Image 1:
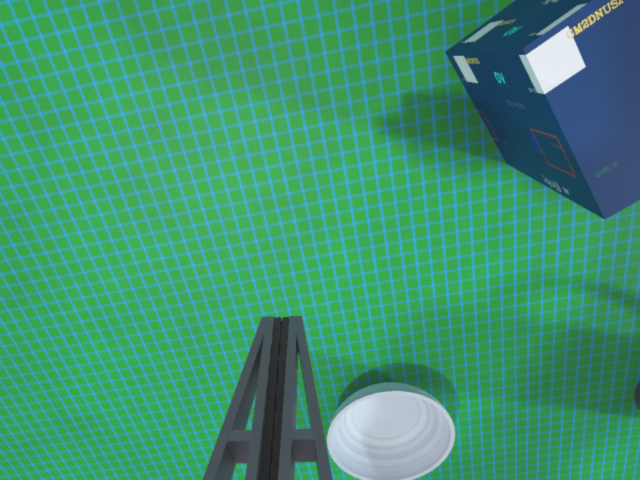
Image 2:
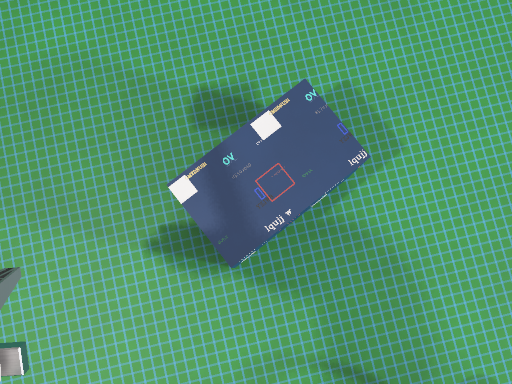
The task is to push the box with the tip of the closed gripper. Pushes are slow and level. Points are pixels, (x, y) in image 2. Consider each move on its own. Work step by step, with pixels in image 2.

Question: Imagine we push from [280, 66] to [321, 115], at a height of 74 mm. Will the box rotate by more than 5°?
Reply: Center of mass: [267, 180]
Looking along the push, its line passes 64 mm left of the center of mass.
Pushing on the left turns it clockwise.
Answer: Yes.

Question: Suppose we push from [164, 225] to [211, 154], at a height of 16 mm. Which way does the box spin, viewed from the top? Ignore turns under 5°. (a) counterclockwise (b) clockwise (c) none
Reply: Center of mass: [267, 180]
Looking along the push, its line passes 57 mm left of the center of mass.
Pushing on the left turns it clockwise.
Answer: b
